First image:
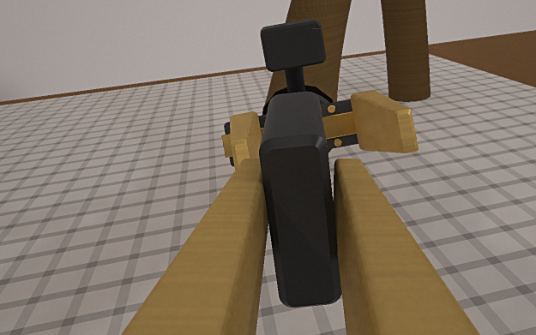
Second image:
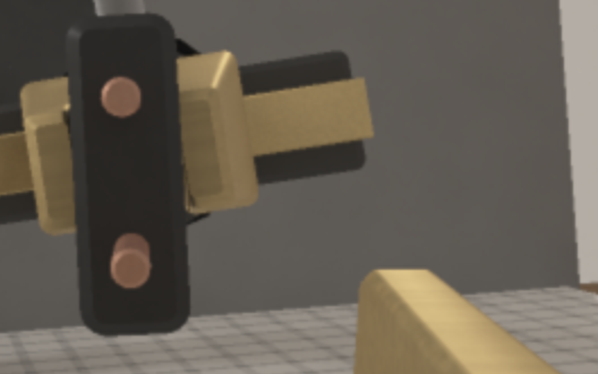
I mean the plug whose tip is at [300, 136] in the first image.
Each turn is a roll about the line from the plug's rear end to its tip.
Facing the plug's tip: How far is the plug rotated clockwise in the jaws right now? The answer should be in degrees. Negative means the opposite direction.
6
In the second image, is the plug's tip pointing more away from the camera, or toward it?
toward
